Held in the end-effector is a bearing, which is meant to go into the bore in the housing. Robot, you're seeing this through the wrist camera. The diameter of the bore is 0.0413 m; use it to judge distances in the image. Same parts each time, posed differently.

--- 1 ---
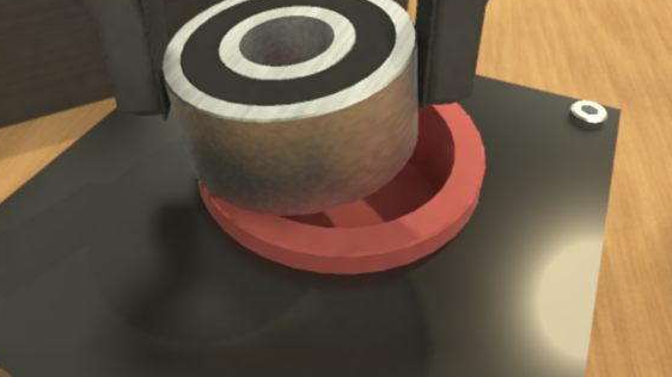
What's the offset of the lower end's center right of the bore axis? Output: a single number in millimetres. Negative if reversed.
-6.4
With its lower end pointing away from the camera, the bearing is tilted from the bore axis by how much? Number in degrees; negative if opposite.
-1
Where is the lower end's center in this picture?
(300, 127)
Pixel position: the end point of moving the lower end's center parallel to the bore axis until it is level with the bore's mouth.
(300, 136)

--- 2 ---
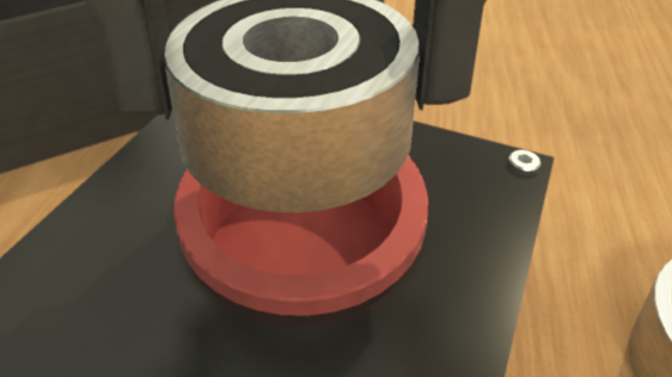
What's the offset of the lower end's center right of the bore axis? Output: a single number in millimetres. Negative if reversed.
-0.2
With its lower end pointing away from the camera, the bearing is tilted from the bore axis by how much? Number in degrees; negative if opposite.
-2
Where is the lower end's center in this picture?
(294, 129)
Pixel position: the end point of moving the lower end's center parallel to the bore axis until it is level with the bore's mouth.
(298, 206)

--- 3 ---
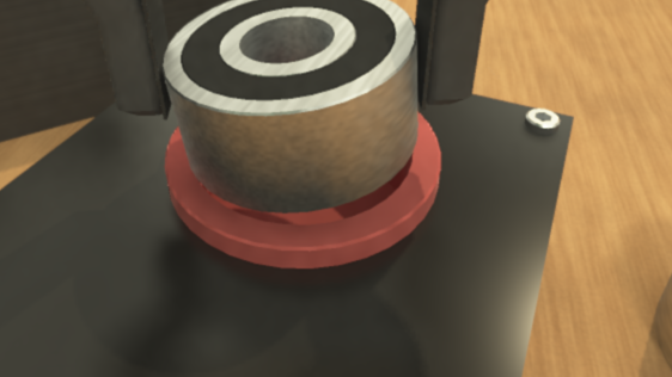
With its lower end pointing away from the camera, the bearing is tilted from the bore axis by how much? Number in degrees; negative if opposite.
0
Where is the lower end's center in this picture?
(300, 128)
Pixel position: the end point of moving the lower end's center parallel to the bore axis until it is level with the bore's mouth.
(301, 153)

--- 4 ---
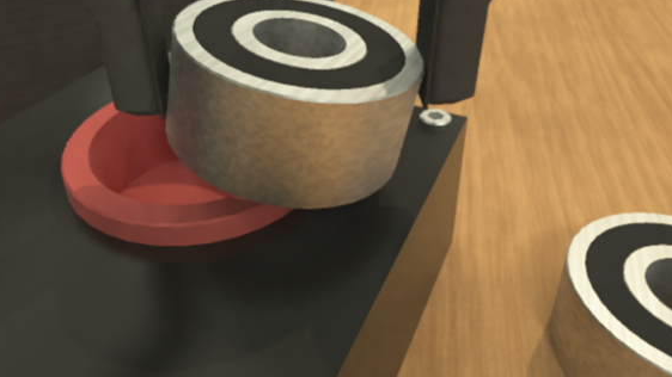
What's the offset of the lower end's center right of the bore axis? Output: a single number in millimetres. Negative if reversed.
16.2
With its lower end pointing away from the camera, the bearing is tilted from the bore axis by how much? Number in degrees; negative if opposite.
1
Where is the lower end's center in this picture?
(282, 131)
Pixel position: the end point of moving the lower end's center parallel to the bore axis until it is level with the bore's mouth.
(284, 158)

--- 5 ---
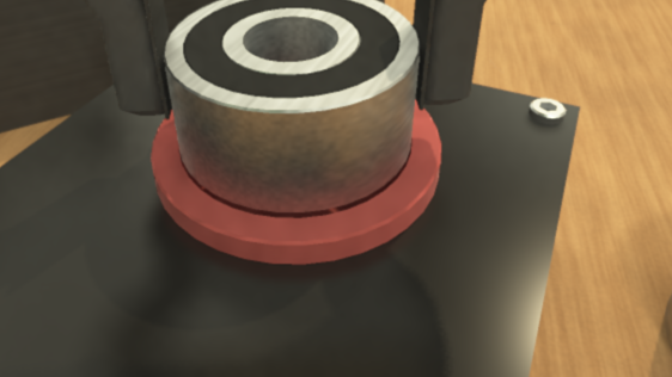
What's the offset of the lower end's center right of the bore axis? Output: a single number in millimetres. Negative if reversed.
0.0
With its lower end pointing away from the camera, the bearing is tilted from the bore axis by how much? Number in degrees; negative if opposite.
0
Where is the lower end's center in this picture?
(294, 129)
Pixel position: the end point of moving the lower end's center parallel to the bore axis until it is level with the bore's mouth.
(294, 133)

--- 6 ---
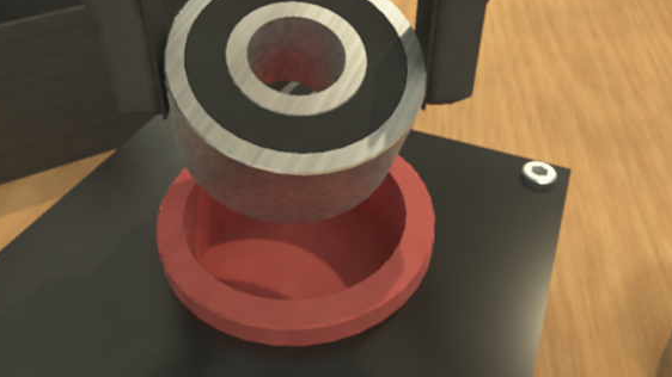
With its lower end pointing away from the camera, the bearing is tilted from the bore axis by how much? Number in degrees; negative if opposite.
23
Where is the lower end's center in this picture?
(286, 115)
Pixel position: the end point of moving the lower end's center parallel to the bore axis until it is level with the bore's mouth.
(291, 181)

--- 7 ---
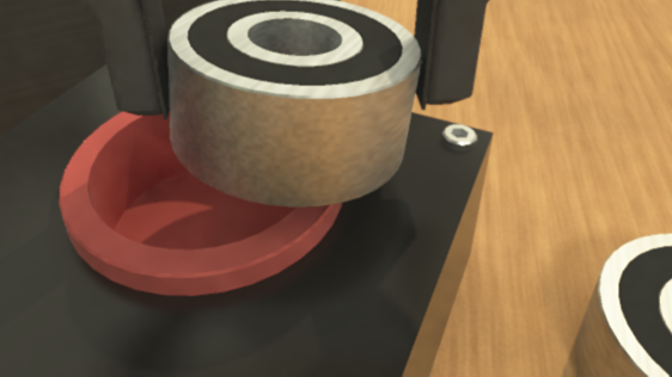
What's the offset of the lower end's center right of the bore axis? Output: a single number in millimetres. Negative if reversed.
15.4
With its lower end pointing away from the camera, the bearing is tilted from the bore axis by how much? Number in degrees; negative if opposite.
-4
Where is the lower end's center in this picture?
(287, 131)
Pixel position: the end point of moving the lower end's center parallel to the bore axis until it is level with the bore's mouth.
(288, 155)

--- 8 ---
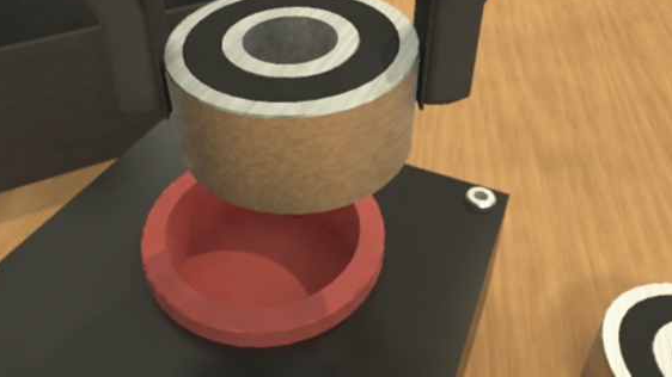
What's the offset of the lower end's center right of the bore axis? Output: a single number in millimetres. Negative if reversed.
7.5
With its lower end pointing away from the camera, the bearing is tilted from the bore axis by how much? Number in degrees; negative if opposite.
2
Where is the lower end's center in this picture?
(295, 128)
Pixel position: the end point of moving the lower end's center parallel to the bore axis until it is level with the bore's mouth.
(299, 239)
